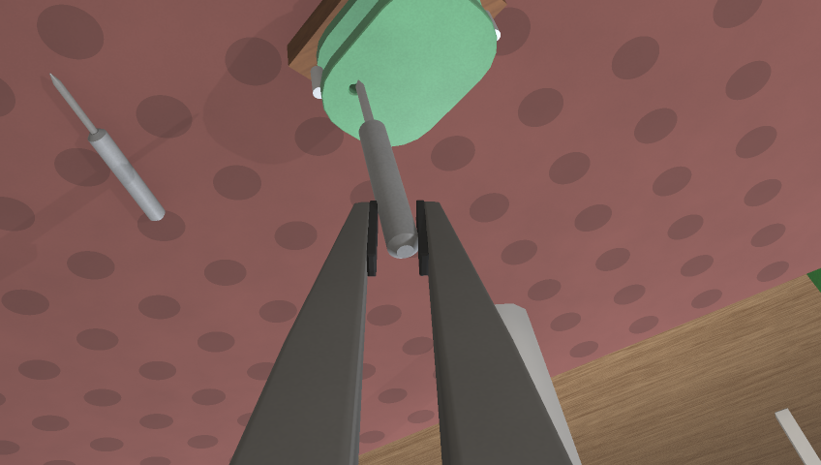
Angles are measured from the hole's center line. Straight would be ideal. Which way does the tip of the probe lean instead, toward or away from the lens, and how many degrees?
Away from the lens, 5°

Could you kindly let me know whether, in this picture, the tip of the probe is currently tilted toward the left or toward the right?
The tip is tilted toward the left.

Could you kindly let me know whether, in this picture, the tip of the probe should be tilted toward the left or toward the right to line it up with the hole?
The tip should be tilted toward the right.

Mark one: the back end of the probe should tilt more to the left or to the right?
left

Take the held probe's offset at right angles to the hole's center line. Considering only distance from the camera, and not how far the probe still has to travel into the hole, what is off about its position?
It is too close to the camera

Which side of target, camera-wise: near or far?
Near.
